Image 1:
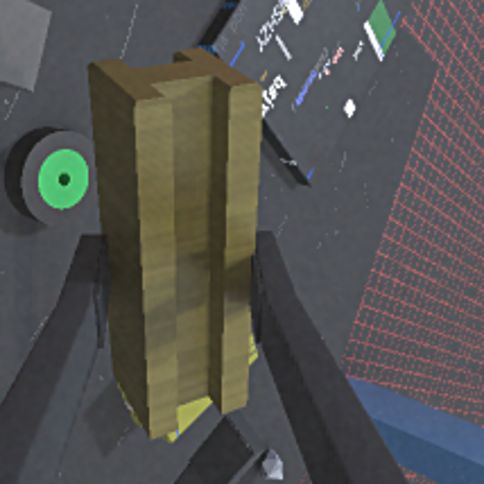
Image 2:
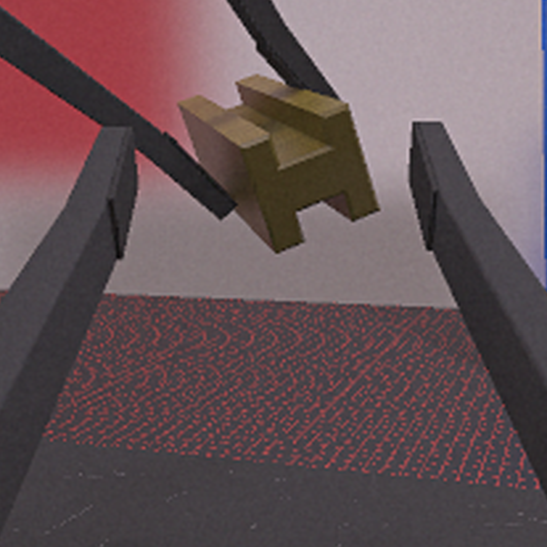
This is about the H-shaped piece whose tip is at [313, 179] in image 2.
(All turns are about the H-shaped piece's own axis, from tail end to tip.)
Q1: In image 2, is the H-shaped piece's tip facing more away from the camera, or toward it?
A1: toward
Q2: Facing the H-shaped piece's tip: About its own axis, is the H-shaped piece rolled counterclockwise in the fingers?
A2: no
